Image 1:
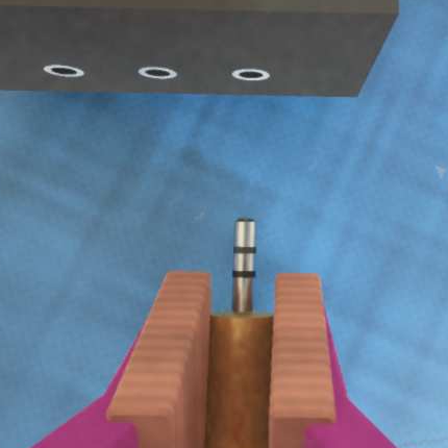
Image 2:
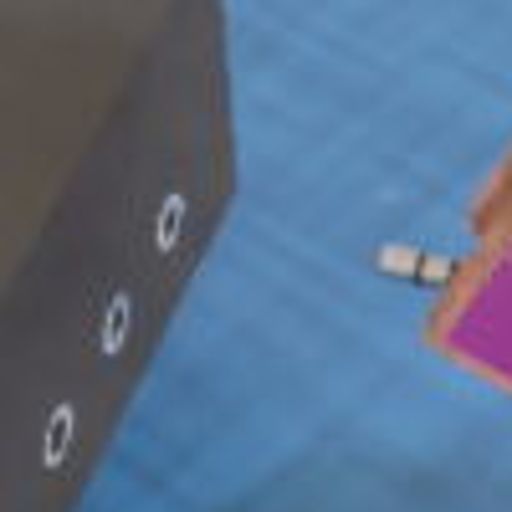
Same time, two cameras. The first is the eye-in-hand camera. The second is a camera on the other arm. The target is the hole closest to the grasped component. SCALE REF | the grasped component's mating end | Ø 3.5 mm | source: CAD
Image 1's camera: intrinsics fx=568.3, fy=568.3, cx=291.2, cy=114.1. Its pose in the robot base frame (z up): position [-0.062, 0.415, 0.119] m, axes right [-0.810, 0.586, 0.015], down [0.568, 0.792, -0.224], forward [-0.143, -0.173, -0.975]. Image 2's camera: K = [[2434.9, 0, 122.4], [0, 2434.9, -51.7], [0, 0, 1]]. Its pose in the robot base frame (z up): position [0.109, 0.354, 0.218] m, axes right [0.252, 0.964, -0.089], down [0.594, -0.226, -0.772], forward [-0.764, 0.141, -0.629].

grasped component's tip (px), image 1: (245, 218)
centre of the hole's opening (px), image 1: (250, 74)
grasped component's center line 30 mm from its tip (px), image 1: (238, 432)
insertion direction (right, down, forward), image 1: [0.02, -0.97, 0.22]
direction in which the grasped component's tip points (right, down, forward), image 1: [0.02, -0.97, 0.22]
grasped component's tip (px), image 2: (379, 259)
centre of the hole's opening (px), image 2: (170, 222)
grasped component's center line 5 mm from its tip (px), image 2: (425, 270)
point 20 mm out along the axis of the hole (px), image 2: (345, 262)
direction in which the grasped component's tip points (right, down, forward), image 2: [-0.92, -0.18, 0.34]
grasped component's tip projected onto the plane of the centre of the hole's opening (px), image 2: (169, 211)
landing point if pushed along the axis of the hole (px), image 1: (250, 72)

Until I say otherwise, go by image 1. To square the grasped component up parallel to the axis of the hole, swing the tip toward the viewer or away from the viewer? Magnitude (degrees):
0°

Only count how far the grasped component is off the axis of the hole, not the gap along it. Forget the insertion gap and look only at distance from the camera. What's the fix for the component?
Move it away from the camera.

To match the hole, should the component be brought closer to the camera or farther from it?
Farther

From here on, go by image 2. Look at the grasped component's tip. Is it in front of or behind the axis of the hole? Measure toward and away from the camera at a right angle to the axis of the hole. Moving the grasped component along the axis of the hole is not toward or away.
in front

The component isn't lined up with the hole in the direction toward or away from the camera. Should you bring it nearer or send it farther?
Farther

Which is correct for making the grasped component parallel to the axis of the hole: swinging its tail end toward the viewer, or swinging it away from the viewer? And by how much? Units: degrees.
0°
